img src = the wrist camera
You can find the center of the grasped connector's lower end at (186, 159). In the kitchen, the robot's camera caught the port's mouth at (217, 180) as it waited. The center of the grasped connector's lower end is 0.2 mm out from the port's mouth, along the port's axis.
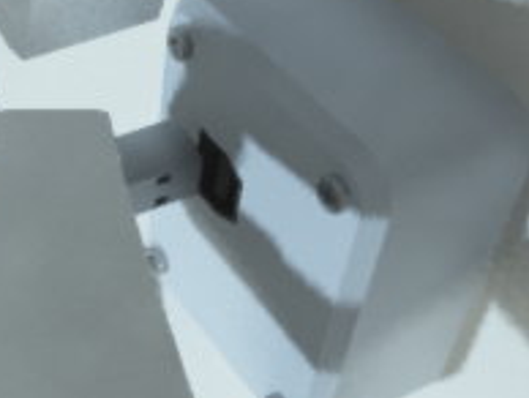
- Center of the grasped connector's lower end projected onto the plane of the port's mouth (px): (187, 158)
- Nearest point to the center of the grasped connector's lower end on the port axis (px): (216, 181)
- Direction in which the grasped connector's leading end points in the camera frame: [0.89, -0.32, 0.33]
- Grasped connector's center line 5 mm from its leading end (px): (151, 170)

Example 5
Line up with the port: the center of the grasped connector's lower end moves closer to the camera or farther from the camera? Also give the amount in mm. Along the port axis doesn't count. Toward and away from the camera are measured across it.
5.4 mm closer
